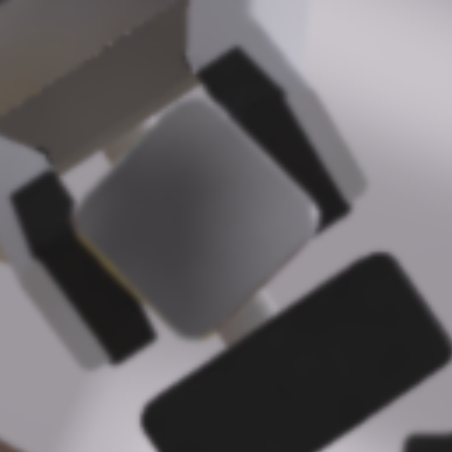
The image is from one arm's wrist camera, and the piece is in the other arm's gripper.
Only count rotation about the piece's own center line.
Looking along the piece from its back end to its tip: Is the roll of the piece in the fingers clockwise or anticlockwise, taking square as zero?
Clockwise
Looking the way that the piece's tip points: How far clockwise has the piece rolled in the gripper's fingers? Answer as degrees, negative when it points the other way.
11
